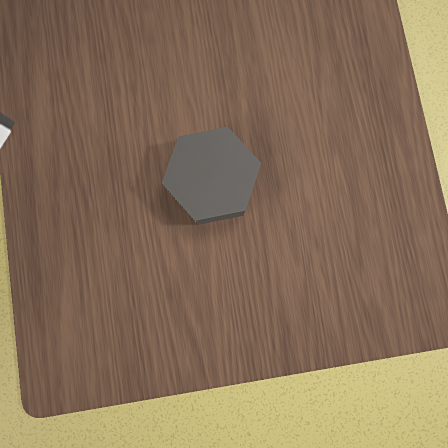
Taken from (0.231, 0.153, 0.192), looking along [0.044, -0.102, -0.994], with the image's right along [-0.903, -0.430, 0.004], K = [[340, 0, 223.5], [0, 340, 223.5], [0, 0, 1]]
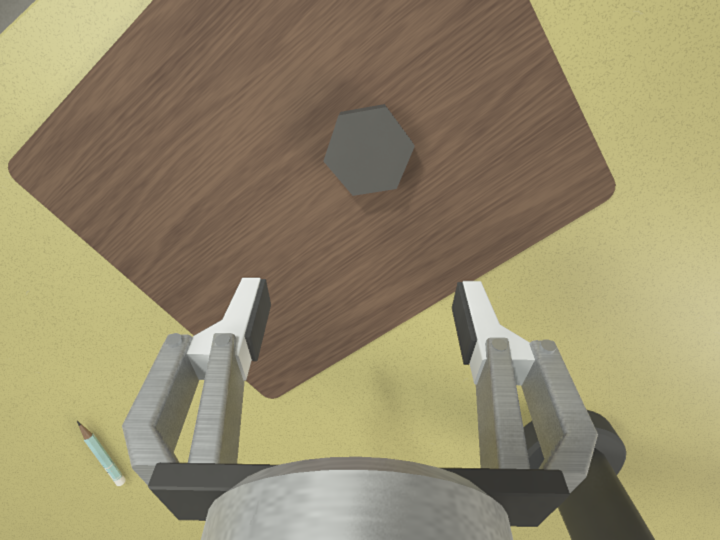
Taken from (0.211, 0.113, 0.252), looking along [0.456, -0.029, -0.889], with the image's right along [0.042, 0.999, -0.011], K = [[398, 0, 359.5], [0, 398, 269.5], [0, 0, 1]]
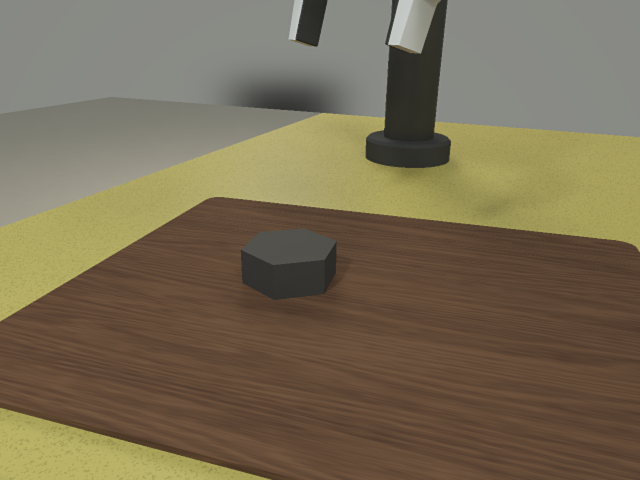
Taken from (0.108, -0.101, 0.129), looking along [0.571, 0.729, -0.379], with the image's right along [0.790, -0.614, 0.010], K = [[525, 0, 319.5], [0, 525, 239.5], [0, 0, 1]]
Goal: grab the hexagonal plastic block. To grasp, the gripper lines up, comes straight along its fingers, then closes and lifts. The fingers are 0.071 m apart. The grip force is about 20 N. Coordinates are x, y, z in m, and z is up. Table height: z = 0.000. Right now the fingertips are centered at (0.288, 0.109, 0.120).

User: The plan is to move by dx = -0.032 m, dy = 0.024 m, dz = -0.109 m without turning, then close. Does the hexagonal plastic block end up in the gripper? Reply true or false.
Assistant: false

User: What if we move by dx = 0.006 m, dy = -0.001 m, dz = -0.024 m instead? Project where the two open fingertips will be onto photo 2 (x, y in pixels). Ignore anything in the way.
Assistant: (281, 276) and (440, 279)

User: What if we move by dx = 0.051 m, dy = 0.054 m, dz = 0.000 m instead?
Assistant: (407, 388) and (569, 391)

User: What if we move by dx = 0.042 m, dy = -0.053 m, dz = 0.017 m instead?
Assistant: (144, 407) and (322, 410)

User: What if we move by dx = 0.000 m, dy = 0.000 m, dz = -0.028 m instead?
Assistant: (282, 260) and (441, 262)
